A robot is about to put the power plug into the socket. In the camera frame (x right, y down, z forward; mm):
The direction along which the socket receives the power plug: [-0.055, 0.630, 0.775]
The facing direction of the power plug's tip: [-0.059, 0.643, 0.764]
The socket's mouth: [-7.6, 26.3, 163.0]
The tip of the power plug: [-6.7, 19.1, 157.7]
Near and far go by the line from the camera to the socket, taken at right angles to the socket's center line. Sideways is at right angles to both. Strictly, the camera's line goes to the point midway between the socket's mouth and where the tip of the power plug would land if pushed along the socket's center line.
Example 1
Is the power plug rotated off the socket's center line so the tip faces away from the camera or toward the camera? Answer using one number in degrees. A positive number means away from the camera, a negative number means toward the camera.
-1
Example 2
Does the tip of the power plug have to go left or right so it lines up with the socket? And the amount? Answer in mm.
left, 0.4 mm
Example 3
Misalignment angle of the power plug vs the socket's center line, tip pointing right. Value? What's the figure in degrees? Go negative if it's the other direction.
0
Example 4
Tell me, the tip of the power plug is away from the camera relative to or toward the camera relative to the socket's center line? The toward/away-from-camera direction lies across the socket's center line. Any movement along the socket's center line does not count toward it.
away
